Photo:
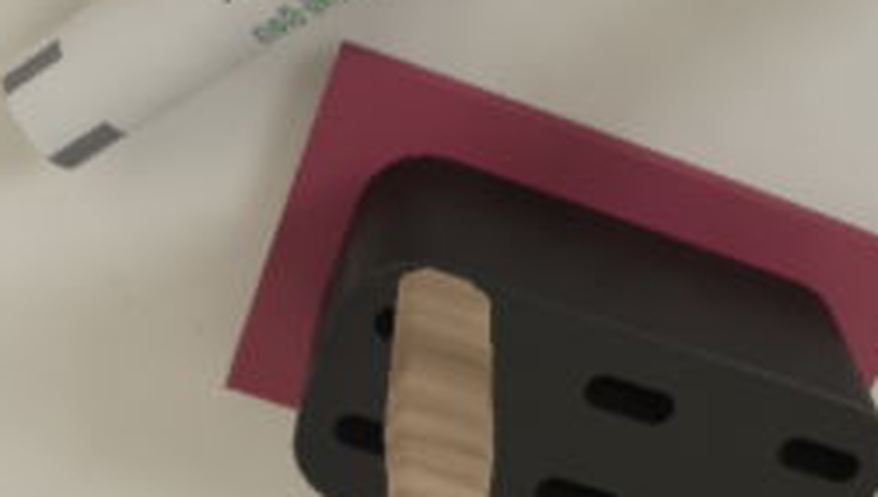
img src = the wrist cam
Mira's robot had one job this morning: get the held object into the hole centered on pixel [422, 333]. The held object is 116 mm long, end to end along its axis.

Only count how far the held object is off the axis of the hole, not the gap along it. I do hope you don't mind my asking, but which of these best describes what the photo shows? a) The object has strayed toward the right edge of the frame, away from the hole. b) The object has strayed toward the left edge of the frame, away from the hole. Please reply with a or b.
a

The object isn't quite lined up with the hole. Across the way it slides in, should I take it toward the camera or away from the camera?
away
